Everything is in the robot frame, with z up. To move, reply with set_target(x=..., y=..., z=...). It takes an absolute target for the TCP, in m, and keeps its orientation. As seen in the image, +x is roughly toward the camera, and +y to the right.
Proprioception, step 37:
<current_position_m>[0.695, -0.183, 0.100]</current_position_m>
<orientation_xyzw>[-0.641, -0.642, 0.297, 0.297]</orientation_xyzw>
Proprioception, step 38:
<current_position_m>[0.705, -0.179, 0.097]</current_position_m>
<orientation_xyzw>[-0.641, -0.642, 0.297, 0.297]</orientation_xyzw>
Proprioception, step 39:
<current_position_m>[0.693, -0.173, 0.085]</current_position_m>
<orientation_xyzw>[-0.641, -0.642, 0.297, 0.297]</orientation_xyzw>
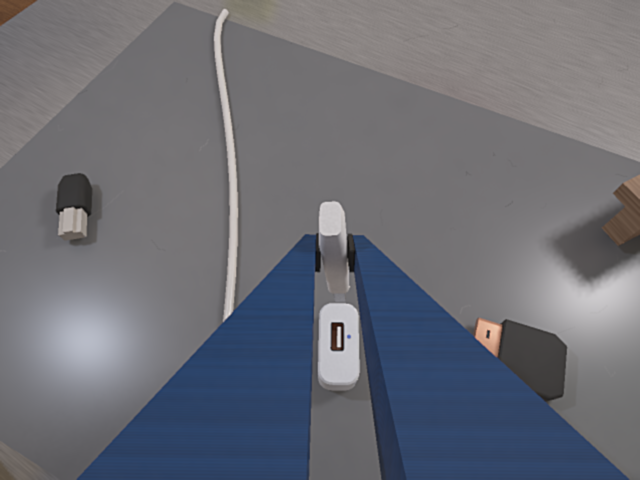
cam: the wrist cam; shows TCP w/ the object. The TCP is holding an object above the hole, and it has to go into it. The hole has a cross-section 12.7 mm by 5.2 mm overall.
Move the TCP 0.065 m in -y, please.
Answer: set_target(x=0.693, y=-0.238, z=0.085)
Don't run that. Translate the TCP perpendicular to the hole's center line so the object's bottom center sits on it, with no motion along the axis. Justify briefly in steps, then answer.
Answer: Now at [0.693, -0.173, 0.085]
Move by [0.008, 0.000, 0.000]
x: 0.693 + 0.008 = 0.701
y: -0.173 + 0.000 = -0.173
z: 0.085 + 0.000 = 0.085
Answer: set_target(x=0.701, y=-0.173, z=0.085)
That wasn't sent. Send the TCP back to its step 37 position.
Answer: set_target(x=0.695, y=-0.183, z=0.100)
